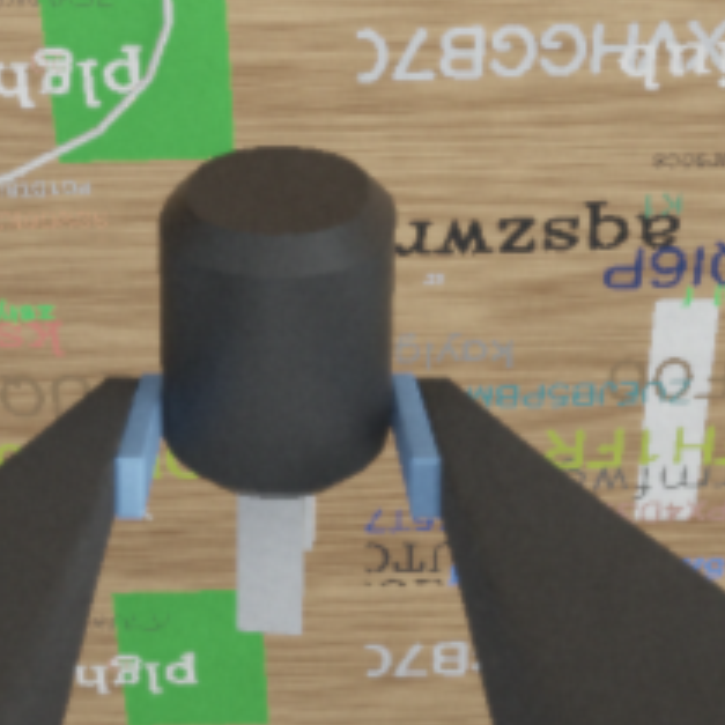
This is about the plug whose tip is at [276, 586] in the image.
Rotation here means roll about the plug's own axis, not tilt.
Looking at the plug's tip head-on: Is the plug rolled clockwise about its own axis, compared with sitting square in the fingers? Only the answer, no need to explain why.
No

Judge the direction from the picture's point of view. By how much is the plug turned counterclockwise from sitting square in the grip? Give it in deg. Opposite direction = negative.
-6

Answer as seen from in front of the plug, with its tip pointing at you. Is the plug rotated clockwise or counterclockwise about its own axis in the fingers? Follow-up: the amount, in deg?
Counterclockwise, 6°
